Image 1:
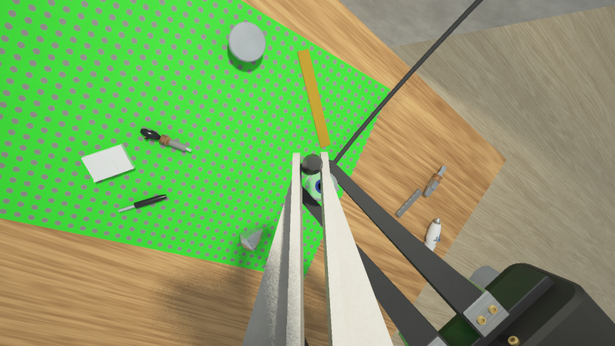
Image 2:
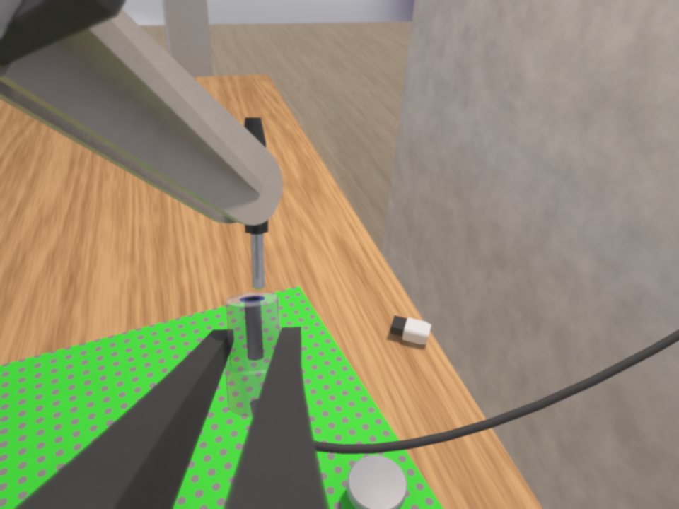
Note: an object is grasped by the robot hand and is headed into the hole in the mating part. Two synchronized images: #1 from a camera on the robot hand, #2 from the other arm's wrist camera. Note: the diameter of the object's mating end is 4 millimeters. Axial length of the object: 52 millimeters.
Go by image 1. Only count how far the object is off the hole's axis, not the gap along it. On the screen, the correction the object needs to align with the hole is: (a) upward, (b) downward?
(b) downward
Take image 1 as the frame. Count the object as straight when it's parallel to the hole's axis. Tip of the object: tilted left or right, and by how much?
Left by 2°
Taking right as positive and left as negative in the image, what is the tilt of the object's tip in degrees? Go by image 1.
-2°
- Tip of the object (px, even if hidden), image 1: (307, 168)
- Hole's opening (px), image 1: (322, 186)
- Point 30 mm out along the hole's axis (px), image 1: (327, 188)
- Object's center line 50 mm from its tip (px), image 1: (313, 163)
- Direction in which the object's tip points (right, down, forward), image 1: [-0.03, 0.01, 1.00]
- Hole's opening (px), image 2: (252, 299)
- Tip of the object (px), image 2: (258, 288)
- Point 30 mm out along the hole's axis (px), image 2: (246, 195)
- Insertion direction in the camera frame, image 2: [0.03, 0.98, 0.19]
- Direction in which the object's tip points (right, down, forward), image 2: [0.00, 0.98, 0.20]
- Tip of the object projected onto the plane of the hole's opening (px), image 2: (258, 288)
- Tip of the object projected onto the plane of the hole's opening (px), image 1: (307, 168)
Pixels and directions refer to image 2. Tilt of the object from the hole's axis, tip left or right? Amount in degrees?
Left, 1°
